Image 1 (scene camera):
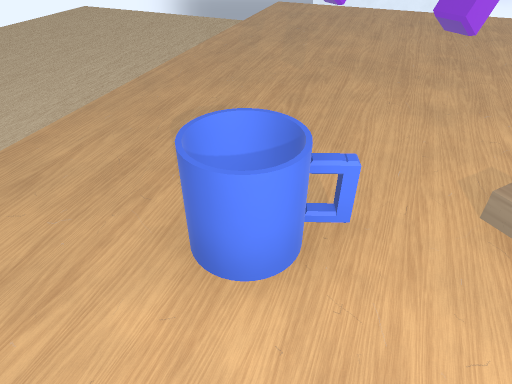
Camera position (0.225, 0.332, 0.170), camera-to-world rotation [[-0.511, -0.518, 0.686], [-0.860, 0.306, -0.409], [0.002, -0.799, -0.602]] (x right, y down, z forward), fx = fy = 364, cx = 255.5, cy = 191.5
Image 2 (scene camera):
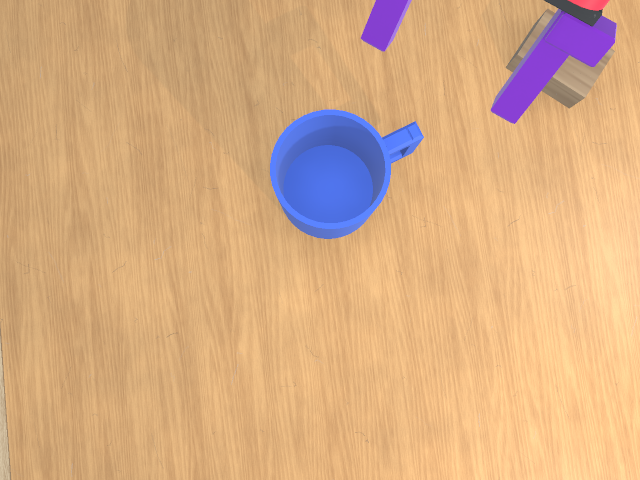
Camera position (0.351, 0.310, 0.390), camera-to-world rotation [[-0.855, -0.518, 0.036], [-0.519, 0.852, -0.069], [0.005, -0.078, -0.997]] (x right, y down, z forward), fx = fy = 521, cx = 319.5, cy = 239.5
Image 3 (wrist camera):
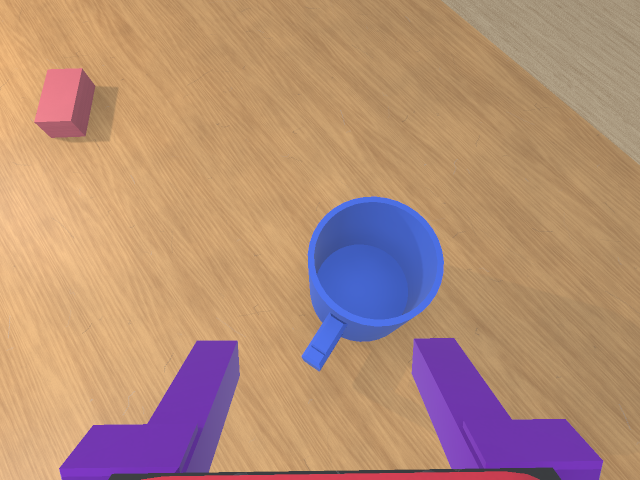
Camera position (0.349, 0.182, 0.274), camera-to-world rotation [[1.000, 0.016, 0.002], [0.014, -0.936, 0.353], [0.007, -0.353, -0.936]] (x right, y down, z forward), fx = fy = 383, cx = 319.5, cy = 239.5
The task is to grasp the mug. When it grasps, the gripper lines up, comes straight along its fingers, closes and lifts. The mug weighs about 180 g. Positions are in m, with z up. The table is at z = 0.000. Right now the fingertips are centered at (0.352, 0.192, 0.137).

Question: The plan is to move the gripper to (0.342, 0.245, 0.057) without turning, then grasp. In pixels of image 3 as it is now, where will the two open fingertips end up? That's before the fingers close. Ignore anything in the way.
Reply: (256, 269) and (357, 268)

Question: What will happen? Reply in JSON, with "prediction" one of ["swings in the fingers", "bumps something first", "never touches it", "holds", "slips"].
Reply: {"prediction": "holds"}
